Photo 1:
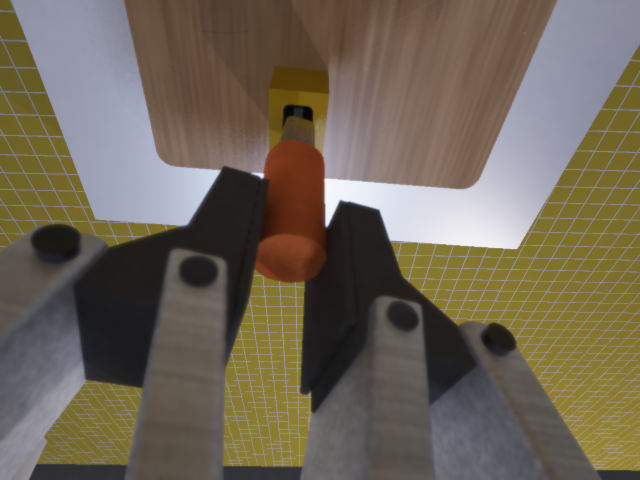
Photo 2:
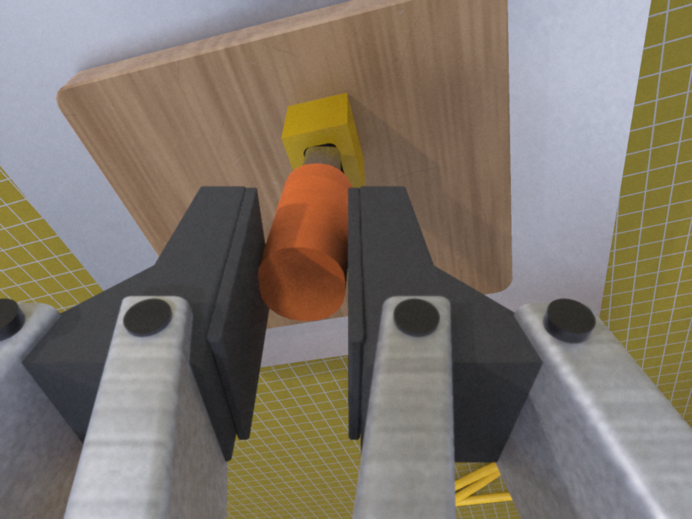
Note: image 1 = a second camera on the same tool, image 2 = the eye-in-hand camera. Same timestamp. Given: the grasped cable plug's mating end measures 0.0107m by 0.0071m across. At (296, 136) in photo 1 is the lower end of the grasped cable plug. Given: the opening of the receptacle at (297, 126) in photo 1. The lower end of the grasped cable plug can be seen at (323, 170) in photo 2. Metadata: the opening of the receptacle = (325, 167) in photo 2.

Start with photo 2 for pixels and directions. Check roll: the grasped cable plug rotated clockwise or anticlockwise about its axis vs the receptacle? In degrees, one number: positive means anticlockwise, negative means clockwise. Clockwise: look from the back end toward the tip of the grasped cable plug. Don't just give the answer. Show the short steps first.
Across its tip, its midline runs from (306, 169) to (340, 170)
Matched to the receptacle, that would run from (307, 173) to (340, 167)
So it's rolled about 13° clockwise
Answer: -13
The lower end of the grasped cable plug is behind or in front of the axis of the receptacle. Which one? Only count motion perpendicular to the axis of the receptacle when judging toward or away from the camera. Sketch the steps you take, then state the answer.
Photo 2: tip at (323, 170), receptacle at (325, 167)
Photo 1: tip at (296, 136), receptacle at (297, 126)
Let g be the gap along the axis, d the offset away from photo 2's camera, and s the offset to the right in photo 2
s ≈ -0.2 mm
In photo 2 it looks 0.6 mm out along the axis: 0.53 g + 0.85 d = 0.6
In photo 1 it looks 2.4 mm out along the axis: 0.45 g - 0.86 d - 0.25 s = 2.4
Solving: g = 3.0 mm, d = -1.2 mm
Answer: in front
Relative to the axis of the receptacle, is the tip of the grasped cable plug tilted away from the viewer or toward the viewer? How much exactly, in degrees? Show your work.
If it were straight, the grasped cable plug would be seen about 32° from end-on
It's seen about 27° from end-on
Its back end leans 32 - 27 = 5° toward the viewer, so its tip points away from the viewer
Answer: 5° away
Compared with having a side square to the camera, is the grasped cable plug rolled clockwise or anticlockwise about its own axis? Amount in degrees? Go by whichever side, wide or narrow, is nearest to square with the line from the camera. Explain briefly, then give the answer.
Across its tip, its midline runs from (306, 169) to (340, 170)
Square to the camera, that would run from (307, 166) to (340, 173)
So it's rolled about 11° anticlockwise
Answer: 11° anticlockwise
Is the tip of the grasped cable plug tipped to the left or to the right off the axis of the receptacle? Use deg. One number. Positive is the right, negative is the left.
3
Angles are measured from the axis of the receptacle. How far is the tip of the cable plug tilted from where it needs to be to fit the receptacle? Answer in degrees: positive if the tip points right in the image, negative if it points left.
+3°
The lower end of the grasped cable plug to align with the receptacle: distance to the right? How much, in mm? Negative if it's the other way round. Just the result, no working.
0.2
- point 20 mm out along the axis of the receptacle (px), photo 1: (293, 171)
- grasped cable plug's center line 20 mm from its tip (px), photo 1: (292, 192)
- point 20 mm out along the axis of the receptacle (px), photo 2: (321, 225)
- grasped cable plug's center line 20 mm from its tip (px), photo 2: (314, 221)
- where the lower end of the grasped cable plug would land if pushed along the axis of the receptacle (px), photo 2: (324, 162)
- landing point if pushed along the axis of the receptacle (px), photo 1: (296, 130)
